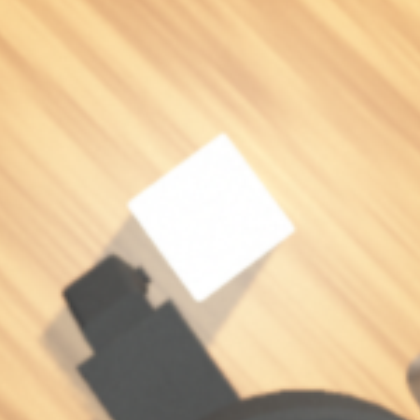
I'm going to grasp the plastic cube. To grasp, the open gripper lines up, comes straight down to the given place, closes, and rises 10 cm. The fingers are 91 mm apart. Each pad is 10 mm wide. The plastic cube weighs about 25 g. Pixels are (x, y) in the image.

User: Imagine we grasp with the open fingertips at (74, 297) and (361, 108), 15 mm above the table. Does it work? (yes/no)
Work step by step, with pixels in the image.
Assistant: Way in: clear.
The fingers overlap it by 15 mm from their tips.
Width at the pads: 29 mm
Once gripped, the pads press on it head-on.
Weight: about 25 g
Center of mass: (210, 218), 3 mm horizontally from the middle of where it's gripped
The pads can hold that.
Answer: yes
